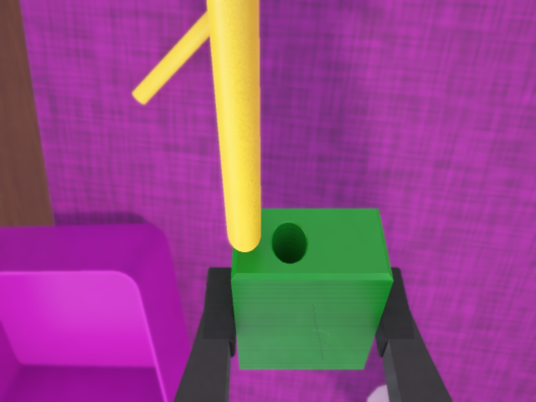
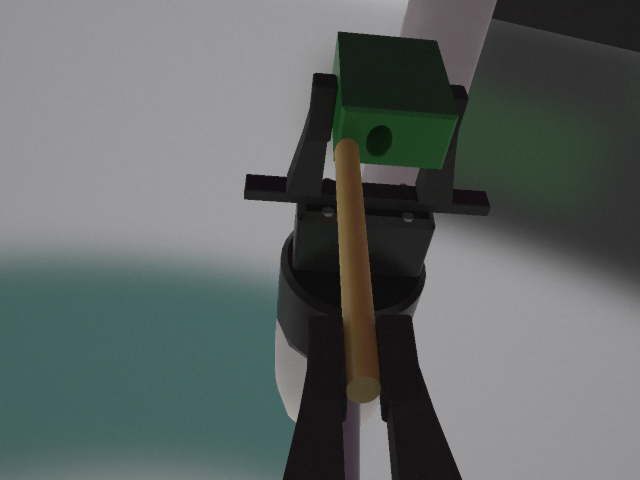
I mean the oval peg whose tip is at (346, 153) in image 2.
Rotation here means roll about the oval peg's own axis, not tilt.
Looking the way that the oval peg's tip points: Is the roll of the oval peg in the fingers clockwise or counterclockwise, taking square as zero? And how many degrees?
0°
